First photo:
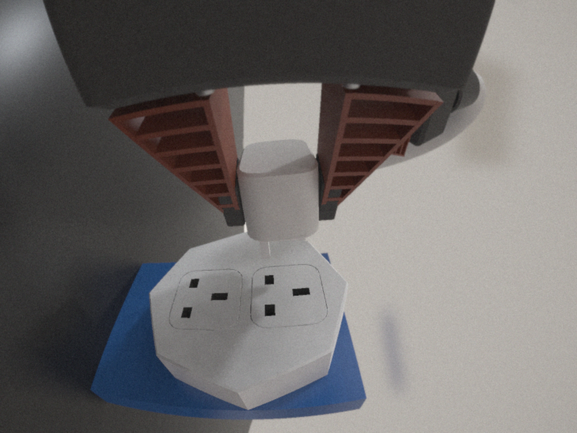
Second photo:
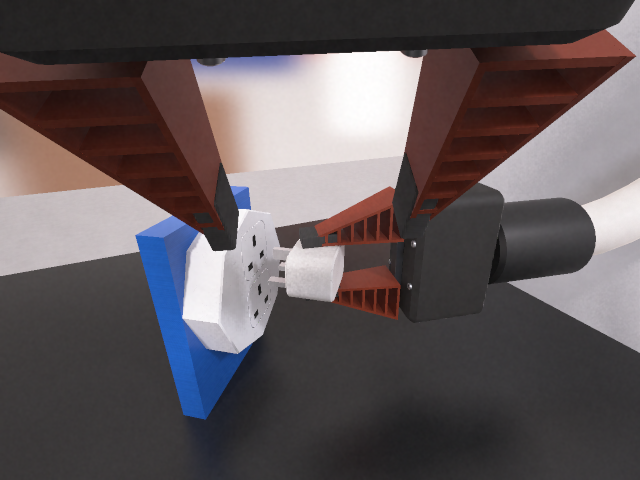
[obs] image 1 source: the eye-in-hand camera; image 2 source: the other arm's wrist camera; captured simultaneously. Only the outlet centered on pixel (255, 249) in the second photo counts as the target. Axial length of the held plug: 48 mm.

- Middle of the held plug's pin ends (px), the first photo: (283, 240)
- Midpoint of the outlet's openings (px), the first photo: (287, 292)
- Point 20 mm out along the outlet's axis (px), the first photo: (285, 265)
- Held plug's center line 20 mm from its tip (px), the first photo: (280, 208)
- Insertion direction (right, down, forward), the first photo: [0.04, 0.84, 0.54]
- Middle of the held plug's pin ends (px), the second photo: (274, 261)
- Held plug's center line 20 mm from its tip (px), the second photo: (300, 265)
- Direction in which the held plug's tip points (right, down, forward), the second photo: [-0.98, -0.10, 0.19]
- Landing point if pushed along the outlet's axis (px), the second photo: (245, 259)
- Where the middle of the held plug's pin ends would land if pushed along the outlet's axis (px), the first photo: (285, 270)
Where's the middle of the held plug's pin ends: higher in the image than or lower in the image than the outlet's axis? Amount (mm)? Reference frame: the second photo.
Lower, 8.0 mm
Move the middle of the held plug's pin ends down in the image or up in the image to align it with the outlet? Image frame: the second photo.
Up
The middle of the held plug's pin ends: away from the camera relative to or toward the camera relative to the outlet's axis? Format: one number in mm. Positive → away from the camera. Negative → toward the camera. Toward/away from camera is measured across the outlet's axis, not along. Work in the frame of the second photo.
-15.4
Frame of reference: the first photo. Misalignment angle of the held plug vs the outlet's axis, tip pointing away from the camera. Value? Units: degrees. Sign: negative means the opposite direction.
0
